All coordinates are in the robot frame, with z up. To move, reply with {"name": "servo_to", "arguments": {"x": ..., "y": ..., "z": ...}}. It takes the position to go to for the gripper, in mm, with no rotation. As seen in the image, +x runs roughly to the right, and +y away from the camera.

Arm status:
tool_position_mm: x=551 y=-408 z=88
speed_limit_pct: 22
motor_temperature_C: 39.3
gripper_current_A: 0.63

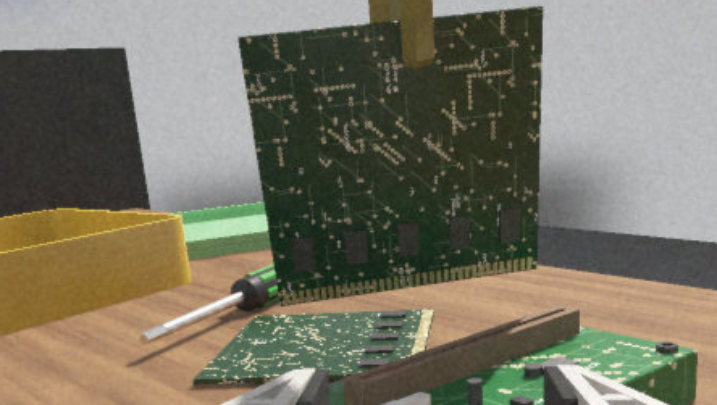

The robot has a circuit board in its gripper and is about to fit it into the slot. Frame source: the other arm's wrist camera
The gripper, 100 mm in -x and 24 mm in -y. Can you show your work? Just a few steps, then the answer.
Now at x=551 y=-408 z=88
Move by x=-100 y=-24 z=0
x: 551 - 100 = 451
y: -408 - 24 = -432
z: 88 + 0 = 88
So: {"name": "servo_to", "arguments": {"x": 451, "y": -432, "z": 88}}
